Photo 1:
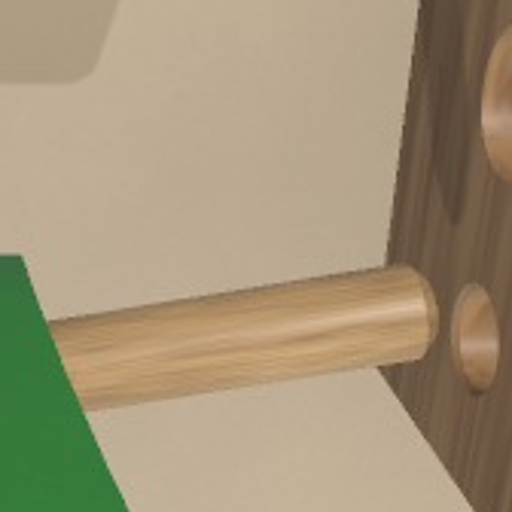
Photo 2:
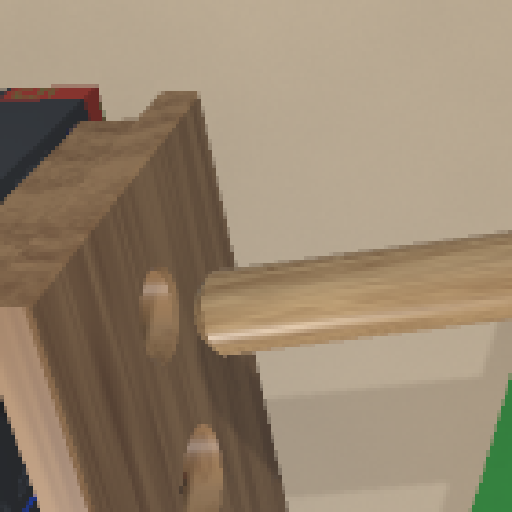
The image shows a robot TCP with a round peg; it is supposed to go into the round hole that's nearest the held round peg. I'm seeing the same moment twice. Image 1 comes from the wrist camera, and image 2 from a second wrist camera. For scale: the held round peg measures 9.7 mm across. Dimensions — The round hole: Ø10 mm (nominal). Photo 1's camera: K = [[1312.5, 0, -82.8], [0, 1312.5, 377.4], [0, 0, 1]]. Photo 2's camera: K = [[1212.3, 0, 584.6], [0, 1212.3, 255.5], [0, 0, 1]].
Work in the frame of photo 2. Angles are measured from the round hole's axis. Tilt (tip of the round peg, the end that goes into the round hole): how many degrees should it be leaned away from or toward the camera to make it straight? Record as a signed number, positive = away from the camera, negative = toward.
-5°
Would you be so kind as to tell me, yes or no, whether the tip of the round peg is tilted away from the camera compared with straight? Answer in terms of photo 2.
Yes
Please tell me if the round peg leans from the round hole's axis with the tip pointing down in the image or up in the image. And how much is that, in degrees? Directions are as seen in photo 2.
down, 5 degrees
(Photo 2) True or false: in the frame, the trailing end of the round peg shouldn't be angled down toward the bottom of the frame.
False
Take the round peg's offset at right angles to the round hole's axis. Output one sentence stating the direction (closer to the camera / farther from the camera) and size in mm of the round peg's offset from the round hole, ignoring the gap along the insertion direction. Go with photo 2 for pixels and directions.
The round peg is 3.8 mm farther from the camera.
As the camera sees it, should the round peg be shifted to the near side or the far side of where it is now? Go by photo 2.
the near side
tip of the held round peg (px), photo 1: (425, 308)
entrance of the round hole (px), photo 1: (473, 339)
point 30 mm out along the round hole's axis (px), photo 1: (166, 354)
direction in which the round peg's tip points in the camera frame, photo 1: [0.99, -0.16, -0.05]
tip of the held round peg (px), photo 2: (207, 314)
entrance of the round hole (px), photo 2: (160, 315)
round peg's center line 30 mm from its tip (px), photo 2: (465, 281)
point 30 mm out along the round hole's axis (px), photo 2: (430, 305)
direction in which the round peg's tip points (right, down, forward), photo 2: [-0.99, 0.13, 0.11]
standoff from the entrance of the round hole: 3.9 mm
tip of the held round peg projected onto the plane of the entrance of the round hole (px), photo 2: (173, 315)
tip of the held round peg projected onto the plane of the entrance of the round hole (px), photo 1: (464, 306)
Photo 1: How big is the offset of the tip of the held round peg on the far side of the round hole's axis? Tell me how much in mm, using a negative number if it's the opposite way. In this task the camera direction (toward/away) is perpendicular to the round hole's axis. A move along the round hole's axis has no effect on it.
1.9
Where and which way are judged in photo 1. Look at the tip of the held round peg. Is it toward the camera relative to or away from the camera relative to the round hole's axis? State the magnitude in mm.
away, 1.9 mm
